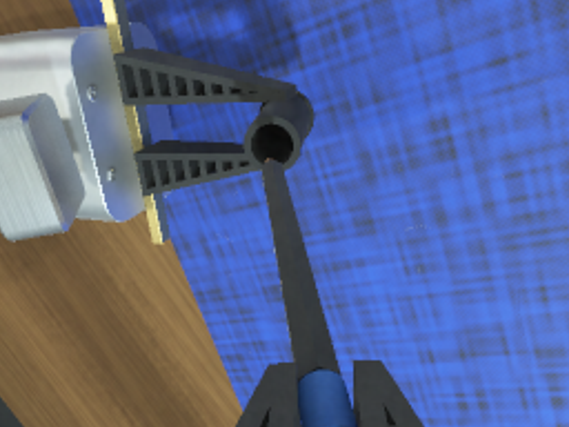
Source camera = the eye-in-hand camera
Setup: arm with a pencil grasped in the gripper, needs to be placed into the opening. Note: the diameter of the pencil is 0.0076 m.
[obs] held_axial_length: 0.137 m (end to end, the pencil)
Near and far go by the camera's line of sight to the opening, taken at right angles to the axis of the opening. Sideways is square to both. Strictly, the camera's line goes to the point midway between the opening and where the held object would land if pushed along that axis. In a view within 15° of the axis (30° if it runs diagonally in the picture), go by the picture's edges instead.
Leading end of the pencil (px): [269, 157]
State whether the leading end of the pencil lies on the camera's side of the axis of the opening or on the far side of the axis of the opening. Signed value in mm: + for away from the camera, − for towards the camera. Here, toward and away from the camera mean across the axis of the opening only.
1.9
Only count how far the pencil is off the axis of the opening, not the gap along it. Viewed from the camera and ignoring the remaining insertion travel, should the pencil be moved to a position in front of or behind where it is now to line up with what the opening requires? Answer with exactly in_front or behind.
in_front
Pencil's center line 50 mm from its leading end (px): [281, 211]
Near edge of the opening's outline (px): [281, 126]
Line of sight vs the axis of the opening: 17°
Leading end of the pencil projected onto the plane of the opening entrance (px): [272, 151]
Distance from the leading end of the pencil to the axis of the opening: 2.2 mm
